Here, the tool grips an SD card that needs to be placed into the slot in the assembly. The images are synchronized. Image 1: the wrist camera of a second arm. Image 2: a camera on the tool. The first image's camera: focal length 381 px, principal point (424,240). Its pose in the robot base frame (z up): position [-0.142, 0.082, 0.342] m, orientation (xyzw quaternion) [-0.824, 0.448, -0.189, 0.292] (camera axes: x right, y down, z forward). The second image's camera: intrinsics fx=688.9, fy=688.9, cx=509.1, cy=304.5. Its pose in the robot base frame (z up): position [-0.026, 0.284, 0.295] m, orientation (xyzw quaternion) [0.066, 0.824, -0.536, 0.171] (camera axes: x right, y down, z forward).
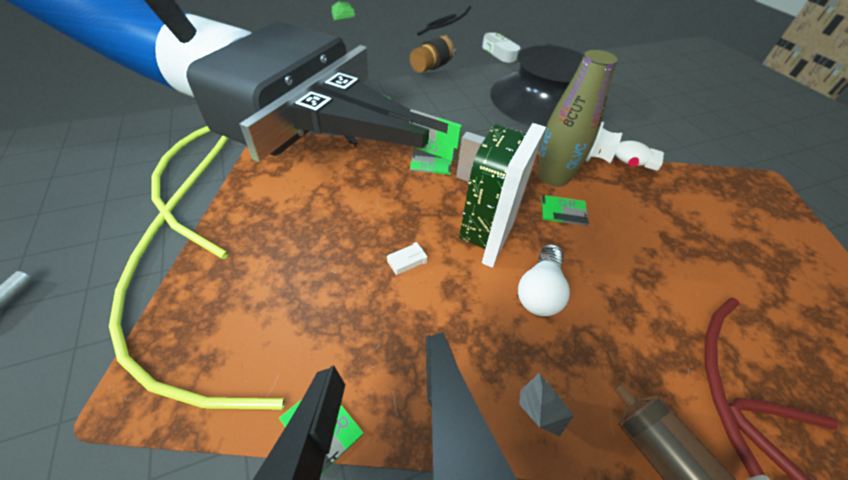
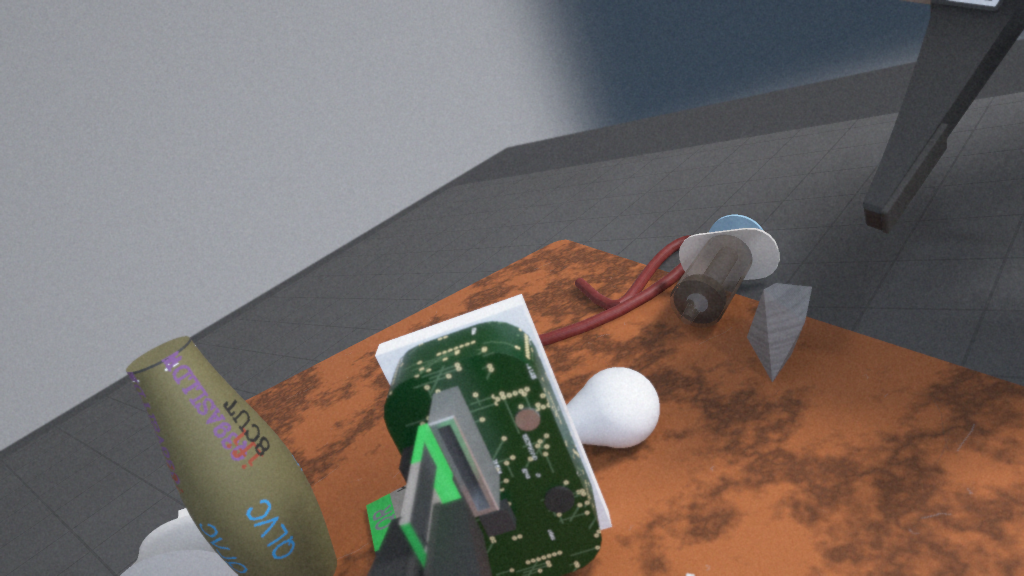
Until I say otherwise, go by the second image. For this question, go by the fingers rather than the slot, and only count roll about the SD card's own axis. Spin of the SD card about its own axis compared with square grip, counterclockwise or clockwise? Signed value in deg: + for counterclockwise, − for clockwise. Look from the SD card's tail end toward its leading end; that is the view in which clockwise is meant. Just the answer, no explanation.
0
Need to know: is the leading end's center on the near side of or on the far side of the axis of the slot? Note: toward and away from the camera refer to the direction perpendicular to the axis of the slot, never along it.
near side
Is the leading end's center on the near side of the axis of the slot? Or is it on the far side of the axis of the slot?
near side
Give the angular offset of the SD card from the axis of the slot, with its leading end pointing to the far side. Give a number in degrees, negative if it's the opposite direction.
0
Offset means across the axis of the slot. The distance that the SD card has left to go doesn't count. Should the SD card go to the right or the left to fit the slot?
It should go to the right.
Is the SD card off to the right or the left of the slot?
It's off to the left.
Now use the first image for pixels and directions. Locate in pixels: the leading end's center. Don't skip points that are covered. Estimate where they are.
(458,144)
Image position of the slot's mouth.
(460,155)
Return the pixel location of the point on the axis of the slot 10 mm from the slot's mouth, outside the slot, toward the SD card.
(445,149)
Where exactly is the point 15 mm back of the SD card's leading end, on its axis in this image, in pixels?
(435,136)
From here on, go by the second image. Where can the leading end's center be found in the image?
(444,466)
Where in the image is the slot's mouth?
(464,469)
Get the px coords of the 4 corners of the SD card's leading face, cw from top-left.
(418,425), (427,422), (468,505), (460,507)
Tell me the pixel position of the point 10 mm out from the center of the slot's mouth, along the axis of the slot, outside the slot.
(462,496)
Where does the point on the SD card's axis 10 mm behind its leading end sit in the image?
(440,494)
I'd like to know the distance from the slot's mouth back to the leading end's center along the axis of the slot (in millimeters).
3 mm
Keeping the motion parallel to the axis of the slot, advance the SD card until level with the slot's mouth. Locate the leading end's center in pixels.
(445,457)
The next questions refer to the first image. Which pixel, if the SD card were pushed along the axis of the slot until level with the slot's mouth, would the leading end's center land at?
(463,146)
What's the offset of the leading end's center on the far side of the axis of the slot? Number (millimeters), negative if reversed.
0
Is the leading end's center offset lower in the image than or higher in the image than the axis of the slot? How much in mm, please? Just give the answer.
higher, 5 mm
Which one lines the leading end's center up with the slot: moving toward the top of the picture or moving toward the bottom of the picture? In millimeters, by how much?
down, 5 mm
